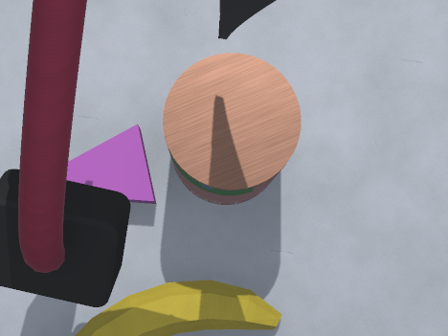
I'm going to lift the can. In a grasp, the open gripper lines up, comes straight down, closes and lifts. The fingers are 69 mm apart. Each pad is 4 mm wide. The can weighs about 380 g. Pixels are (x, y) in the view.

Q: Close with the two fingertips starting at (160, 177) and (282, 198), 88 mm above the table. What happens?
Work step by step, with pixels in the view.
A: Way in: clear.
The fingers overlap it by 22 mm from their tips.
They meet a corner or a slope.
That's too steep for friction to hold.
Answer: It slips out as the fingers close.
